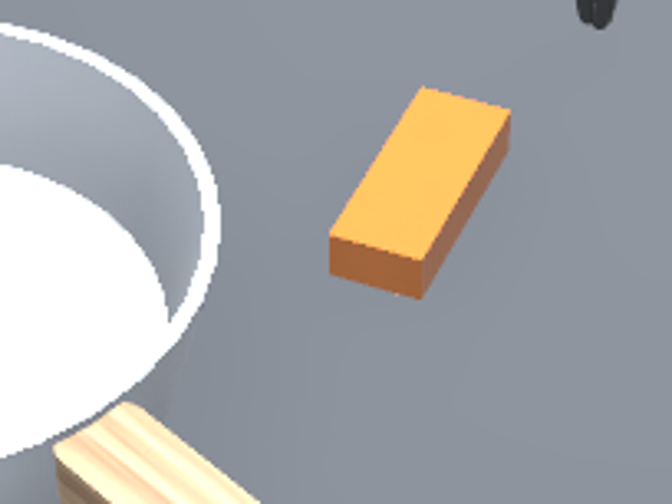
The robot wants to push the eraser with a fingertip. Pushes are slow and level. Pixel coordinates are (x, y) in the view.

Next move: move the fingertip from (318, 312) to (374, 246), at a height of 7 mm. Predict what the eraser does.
It slides along with almost no turn.
